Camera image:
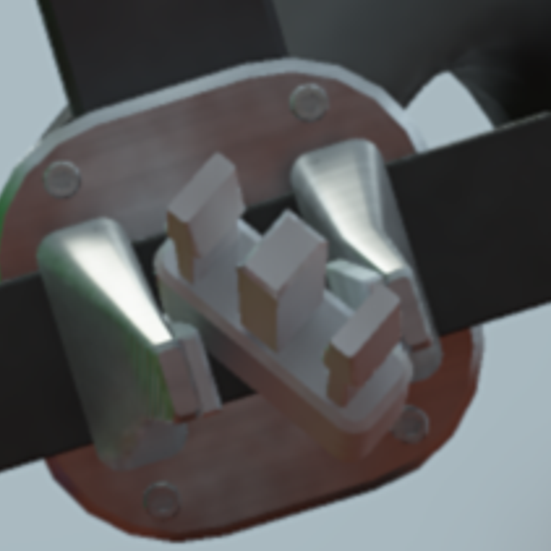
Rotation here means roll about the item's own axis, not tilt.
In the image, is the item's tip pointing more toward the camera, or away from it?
toward

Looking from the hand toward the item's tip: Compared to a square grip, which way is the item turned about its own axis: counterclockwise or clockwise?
clockwise

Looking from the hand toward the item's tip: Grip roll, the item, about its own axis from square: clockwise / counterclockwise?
clockwise

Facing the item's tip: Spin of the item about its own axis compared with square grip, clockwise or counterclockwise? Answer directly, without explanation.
counterclockwise
